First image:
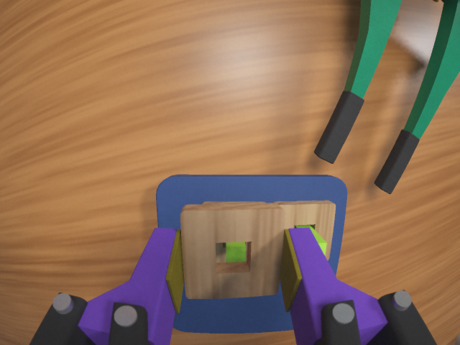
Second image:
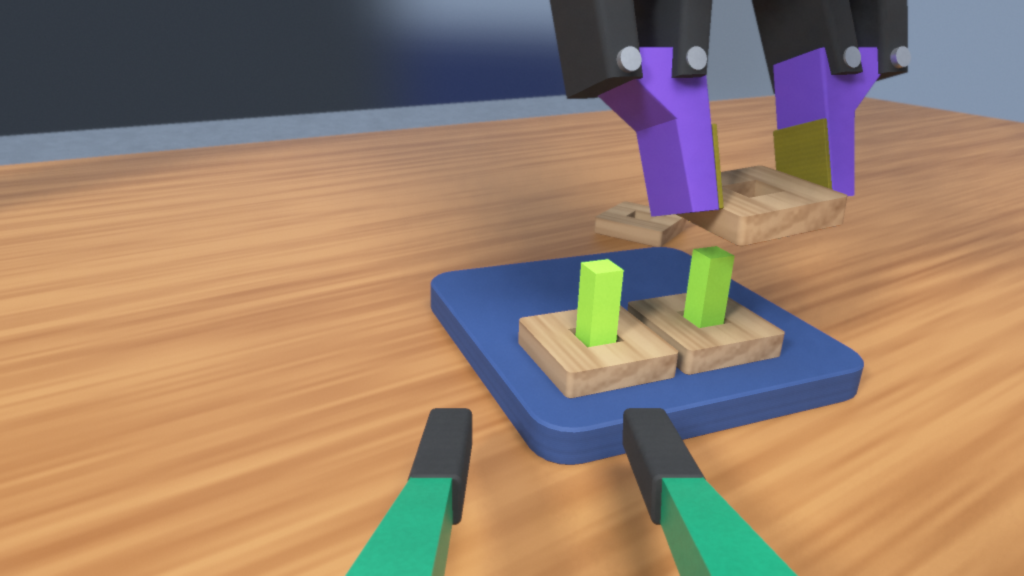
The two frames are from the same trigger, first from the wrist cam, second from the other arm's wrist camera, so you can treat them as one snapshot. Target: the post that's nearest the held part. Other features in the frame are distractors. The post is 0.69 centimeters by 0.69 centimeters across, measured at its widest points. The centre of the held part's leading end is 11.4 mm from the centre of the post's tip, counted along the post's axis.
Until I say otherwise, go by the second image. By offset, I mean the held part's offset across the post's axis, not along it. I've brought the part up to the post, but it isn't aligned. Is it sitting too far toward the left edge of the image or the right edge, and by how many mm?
The right edge, 6.7 mm
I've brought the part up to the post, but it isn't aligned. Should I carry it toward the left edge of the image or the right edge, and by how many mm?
The left edge, 6.7 mm
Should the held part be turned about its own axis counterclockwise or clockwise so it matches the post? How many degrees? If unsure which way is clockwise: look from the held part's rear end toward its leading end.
0°
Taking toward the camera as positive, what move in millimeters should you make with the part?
-4.9 mm
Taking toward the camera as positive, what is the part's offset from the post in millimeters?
4.9 mm
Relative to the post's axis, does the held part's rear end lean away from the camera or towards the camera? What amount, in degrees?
towards, 3°
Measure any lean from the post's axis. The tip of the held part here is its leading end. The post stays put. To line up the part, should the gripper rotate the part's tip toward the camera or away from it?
Rotate the tip 3° toward the camera.
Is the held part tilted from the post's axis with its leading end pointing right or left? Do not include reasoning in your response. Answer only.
right
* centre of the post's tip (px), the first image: [235, 255]
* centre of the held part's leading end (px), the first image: [231, 248]
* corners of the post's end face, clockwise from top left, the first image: [226, 246], [245, 246], [245, 263], [226, 263]
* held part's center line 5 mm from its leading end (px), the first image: [232, 255]
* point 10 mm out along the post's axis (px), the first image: [236, 269]
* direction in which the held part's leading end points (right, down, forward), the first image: [-0.08, -0.13, 0.99]
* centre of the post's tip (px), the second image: [713, 252]
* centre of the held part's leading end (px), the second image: [750, 216]
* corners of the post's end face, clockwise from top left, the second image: [693, 248], [716, 246], [734, 255], [710, 258]
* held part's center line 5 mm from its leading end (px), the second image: [752, 195]
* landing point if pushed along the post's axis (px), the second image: [741, 263]
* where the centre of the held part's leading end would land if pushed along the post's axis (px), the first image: [230, 234]
